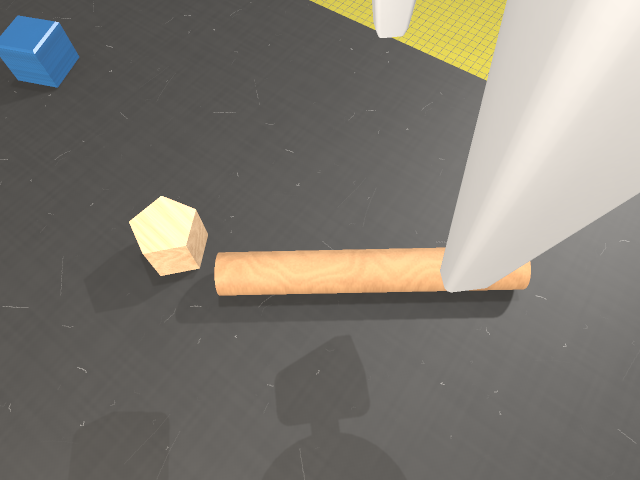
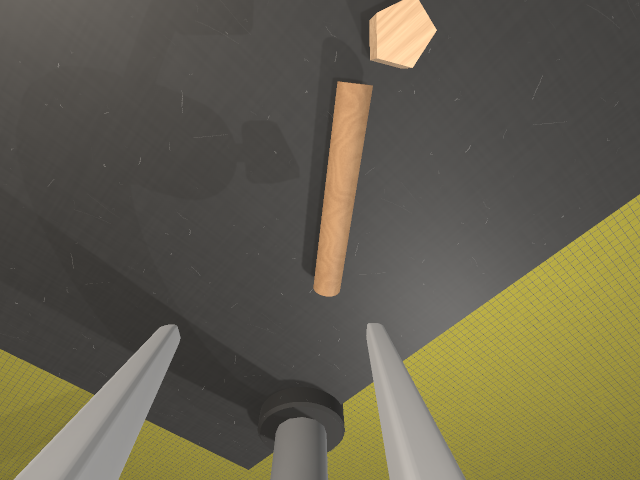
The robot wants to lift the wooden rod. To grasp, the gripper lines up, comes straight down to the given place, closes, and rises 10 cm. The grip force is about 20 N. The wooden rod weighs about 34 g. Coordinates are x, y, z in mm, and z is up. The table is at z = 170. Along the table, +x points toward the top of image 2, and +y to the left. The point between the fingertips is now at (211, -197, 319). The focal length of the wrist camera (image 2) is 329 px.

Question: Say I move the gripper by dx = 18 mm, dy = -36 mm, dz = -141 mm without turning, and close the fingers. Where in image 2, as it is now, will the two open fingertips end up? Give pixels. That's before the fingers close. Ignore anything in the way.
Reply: (303, 169) and (392, 168)

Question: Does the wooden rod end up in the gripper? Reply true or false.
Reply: true

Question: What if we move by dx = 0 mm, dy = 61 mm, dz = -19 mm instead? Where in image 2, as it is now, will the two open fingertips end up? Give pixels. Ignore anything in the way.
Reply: (38, 297) and (200, 296)

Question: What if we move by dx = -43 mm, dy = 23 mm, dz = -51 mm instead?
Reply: (185, 328) and (303, 326)
